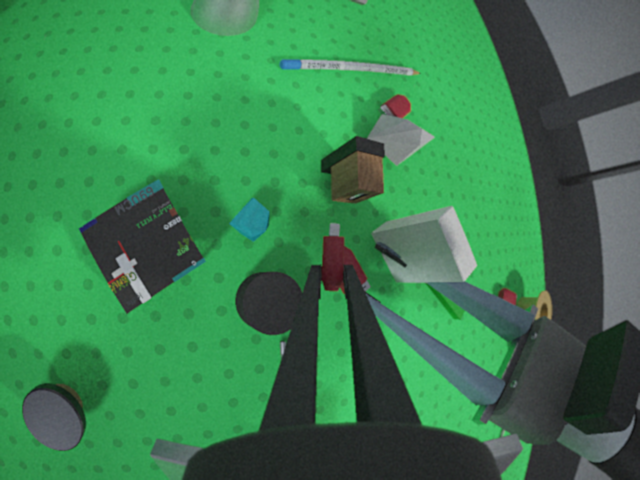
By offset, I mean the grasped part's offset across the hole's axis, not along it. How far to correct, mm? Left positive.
-12.7 mm

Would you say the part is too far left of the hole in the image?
Yes

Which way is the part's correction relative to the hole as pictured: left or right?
Right

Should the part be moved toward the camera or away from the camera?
away from the camera

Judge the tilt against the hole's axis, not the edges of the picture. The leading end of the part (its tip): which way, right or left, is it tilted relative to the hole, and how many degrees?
Right, 3°

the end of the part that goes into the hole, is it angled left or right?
right

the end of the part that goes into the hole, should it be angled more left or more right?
left

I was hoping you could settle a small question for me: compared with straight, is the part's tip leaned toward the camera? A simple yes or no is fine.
Yes

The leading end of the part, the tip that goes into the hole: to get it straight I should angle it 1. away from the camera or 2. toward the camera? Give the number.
1
